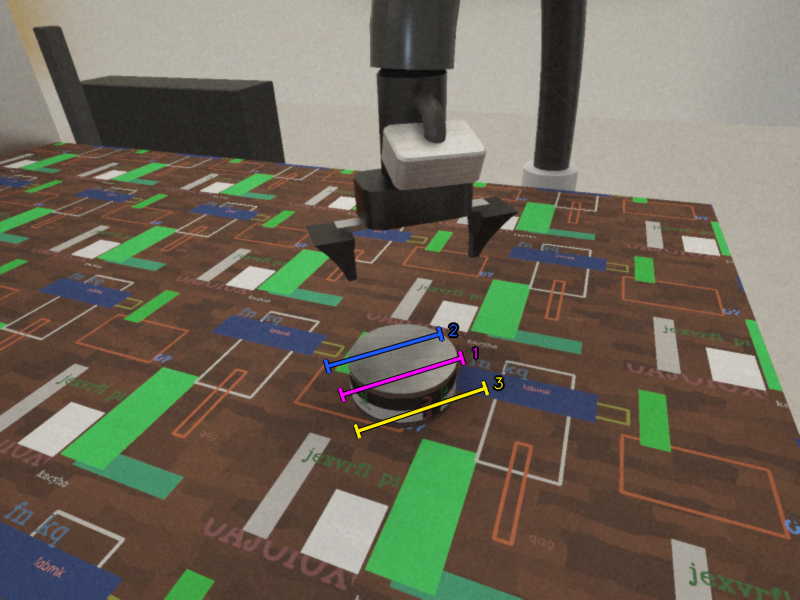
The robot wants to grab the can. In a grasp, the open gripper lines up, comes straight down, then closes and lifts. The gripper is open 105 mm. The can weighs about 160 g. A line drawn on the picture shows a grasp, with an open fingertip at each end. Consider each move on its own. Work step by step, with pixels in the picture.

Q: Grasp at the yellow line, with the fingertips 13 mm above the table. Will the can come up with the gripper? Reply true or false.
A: Open fingertips: [357, 431] and [485, 388]
Way in: clear.
The fingers overlap it by 22 mm from their tips.
They meet a corner or a slope.
That's too steep for friction to hold.
Answer: false

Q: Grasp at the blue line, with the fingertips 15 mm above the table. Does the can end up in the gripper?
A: Open fingertips: [327, 366] and [440, 333]
Way in: clear.
The fingers overlap it by 20 mm from their tips.
They meet a corner or a slope.
That's too steep for friction to hold.
Answer: No.
